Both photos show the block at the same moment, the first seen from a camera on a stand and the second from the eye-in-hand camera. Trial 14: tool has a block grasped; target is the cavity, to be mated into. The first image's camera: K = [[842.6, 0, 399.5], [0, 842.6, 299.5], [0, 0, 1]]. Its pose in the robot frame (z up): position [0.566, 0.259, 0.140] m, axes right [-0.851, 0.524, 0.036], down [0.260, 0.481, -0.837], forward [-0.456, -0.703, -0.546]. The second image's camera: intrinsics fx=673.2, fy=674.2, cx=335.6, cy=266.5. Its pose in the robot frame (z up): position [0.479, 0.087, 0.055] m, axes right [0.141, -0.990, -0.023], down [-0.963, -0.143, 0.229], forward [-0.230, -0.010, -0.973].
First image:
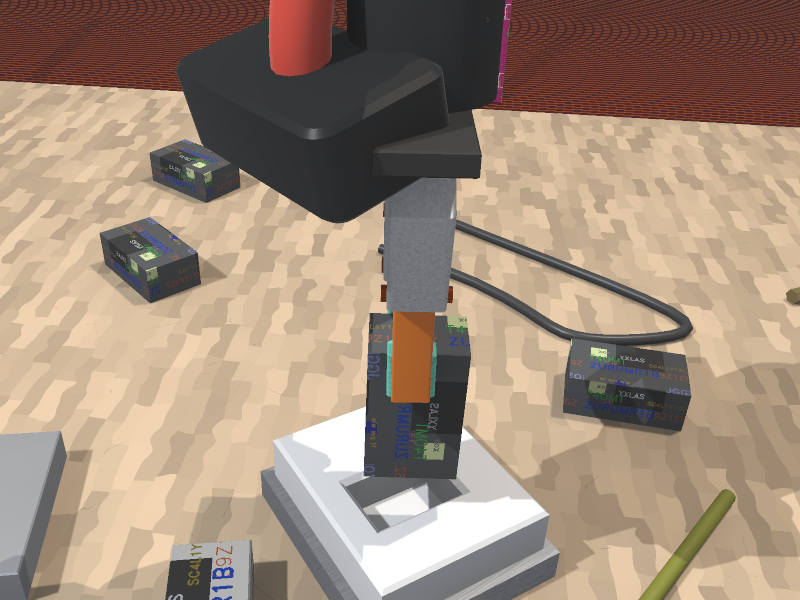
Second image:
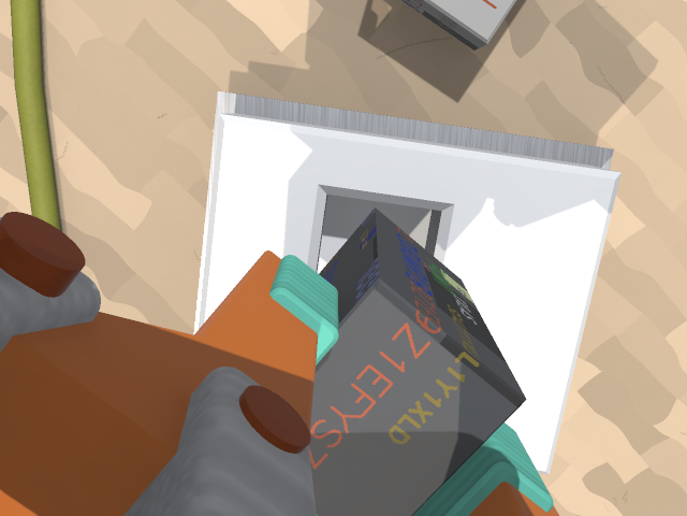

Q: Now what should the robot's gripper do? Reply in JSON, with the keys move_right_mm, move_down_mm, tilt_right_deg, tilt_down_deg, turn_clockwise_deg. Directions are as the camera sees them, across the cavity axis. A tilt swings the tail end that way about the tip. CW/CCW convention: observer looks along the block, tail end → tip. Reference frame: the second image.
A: {"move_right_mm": 2.1, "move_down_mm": 0.2, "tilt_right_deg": 1, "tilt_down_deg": 0, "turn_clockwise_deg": -31}
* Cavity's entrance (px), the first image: (404, 486)
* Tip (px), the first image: (409, 456)
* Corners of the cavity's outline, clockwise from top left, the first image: (345, 482), (426, 449), (463, 490), (379, 527)
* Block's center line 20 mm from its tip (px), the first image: (412, 413)
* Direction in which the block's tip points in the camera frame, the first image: [-0.05, 0.82, 0.56]
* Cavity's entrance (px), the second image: (371, 285)
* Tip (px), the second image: (363, 306)
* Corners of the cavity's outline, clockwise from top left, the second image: (326, 195), (443, 212), (414, 370), (304, 354)
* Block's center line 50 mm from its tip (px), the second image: (358, 428)
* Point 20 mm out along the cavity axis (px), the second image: (374, 313)
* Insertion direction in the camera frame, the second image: [0.02, -0.23, 0.97]
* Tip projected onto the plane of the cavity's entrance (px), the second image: (361, 284)
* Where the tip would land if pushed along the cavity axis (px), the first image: (407, 490)
